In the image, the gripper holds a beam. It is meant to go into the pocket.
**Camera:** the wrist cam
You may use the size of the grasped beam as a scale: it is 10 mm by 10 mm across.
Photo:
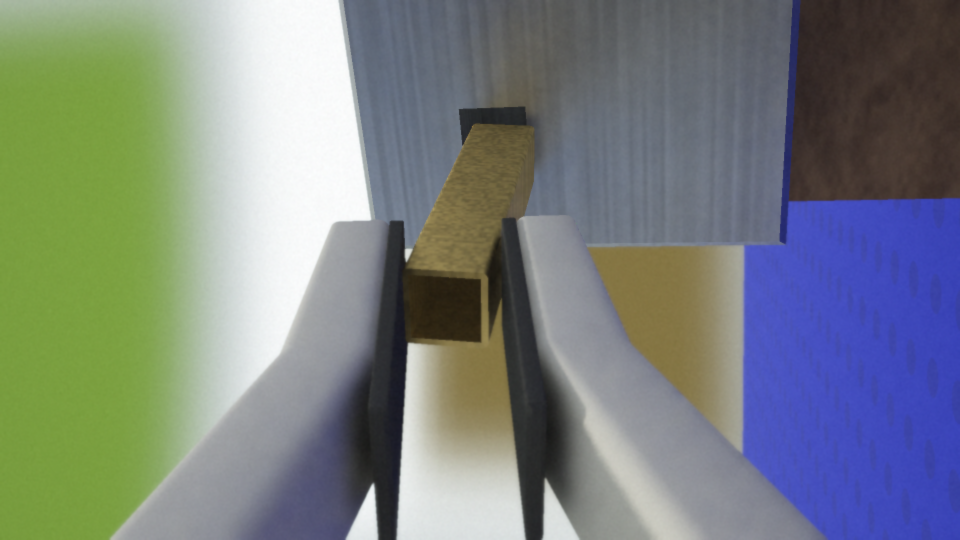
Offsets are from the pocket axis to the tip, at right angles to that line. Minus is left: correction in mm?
-2.2 mm
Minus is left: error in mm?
2.2 mm
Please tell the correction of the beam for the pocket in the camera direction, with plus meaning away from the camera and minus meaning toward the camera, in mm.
-0.8 mm
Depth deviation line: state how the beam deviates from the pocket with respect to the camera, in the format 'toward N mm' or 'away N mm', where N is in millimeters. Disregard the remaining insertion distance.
away 0.8 mm
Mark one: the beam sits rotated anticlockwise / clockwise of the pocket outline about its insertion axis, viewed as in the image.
clockwise
